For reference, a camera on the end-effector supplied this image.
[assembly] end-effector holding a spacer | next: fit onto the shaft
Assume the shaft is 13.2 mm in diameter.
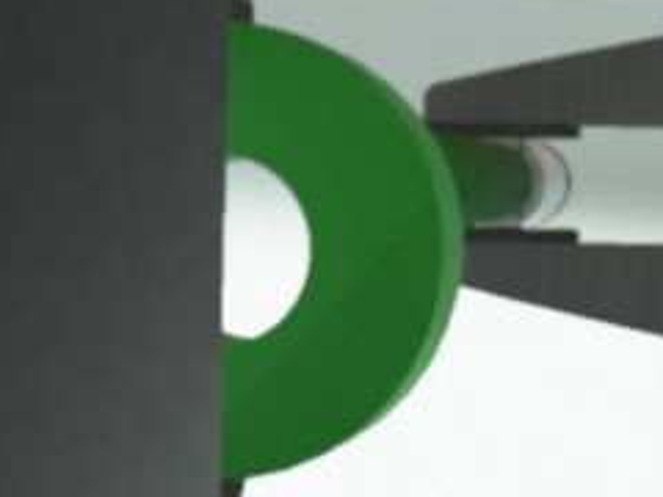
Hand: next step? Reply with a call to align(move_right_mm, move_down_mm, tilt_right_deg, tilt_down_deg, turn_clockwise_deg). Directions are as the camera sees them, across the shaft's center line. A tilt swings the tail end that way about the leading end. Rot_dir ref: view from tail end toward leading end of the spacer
align(6.7, -6.4, 2, 2, 0)
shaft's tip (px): (437, 181)
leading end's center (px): (253, 247)
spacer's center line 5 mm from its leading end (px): (235, 248)
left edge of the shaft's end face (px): (403, 181)
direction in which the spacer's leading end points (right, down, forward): [0.23, 0.06, 0.97]
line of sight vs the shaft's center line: 10 degrees
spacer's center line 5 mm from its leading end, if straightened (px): (237, 249)
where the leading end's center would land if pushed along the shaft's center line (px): (387, 229)
